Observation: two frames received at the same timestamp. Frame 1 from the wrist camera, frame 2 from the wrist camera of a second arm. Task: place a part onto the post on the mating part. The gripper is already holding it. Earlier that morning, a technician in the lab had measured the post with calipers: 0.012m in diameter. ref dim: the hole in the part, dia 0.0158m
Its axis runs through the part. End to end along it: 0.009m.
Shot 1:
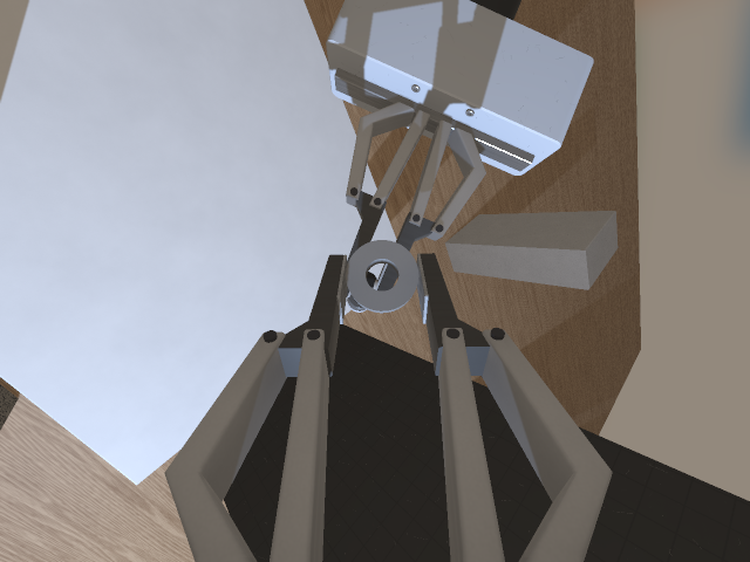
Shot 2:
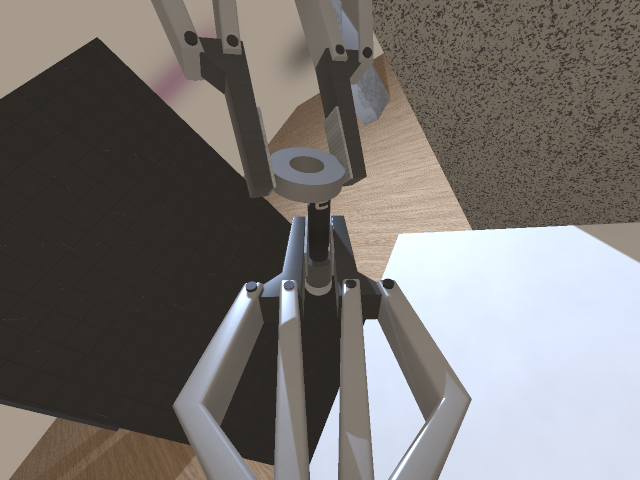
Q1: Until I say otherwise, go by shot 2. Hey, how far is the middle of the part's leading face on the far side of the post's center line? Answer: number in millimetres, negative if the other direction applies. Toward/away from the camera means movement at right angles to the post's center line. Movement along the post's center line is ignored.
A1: -4

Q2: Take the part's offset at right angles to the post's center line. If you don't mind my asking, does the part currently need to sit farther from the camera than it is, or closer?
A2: farther

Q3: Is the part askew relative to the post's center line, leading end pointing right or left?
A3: left

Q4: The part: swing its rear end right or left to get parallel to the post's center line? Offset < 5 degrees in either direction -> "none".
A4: left
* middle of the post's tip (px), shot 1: (366, 281)
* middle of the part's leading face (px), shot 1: (382, 278)
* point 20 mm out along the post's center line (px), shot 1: (369, 274)
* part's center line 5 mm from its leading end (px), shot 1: (382, 276)
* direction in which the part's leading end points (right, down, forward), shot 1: [0.02, 0.19, 0.98]
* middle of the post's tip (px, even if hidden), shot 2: (319, 186)
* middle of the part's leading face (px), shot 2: (305, 181)
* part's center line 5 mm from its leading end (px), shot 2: (306, 172)
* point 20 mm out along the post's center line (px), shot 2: (319, 147)
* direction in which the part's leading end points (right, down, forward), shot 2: [-0.12, 0.74, 0.67]
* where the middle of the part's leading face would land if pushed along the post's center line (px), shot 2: (305, 190)
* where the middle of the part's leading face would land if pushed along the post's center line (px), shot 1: (381, 280)
